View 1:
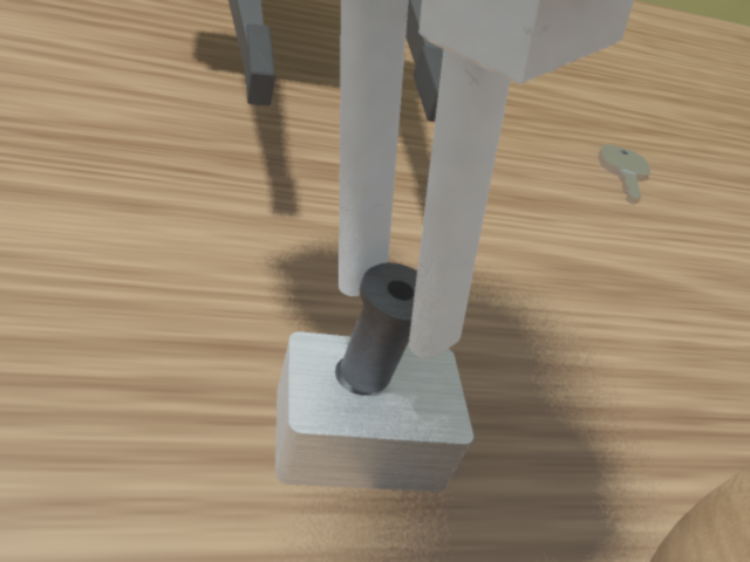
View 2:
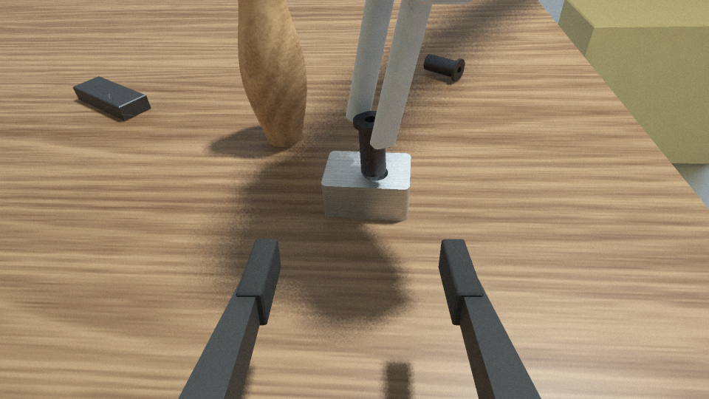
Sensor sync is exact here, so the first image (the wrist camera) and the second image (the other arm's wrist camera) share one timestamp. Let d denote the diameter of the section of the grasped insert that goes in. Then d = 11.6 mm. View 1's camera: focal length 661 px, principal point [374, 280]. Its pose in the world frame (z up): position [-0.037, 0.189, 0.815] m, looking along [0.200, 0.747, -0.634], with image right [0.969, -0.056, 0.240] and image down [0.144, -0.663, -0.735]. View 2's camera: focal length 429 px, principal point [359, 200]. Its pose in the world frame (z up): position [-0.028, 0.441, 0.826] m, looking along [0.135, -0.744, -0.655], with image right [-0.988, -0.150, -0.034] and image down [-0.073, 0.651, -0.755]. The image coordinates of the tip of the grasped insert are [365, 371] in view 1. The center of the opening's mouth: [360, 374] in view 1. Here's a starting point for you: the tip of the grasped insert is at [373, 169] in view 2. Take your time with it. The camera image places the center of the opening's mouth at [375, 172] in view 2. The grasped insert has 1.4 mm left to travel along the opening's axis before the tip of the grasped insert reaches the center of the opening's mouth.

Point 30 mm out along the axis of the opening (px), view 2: [374, 115]
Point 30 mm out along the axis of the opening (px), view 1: [396, 274]
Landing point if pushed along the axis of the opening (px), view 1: [364, 375]
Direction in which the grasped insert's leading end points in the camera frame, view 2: [0.06, 0.78, 0.62]
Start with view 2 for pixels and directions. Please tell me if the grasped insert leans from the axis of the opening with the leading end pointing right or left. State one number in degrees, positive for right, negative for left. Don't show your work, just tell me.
1
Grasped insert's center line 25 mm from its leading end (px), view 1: [399, 293]
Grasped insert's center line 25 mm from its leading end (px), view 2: [371, 121]
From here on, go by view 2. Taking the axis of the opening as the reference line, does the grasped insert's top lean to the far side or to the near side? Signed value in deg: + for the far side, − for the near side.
3
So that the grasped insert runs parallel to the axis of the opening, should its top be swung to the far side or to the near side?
Near side
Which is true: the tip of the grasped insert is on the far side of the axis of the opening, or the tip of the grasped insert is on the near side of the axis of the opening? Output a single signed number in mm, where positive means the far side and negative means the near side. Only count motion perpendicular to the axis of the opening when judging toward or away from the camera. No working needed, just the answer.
0
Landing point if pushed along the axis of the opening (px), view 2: [373, 172]
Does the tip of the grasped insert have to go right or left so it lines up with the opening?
Right
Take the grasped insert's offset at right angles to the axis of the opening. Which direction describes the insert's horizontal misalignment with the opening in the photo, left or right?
Left
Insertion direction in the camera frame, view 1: [-0.24, 0.73, 0.63]
